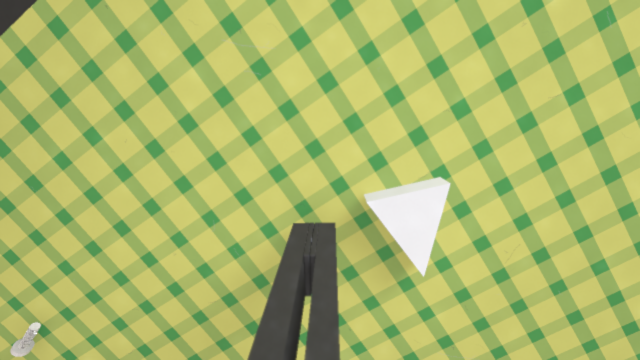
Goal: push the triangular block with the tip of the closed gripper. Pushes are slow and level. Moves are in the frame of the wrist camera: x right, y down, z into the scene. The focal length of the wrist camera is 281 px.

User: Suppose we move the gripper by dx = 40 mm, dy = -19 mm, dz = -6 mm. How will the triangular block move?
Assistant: It slides, and turns clockwise by about 35° (seen from above).

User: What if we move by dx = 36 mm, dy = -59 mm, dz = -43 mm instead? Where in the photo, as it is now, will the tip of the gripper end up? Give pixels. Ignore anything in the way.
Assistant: (410, 102)
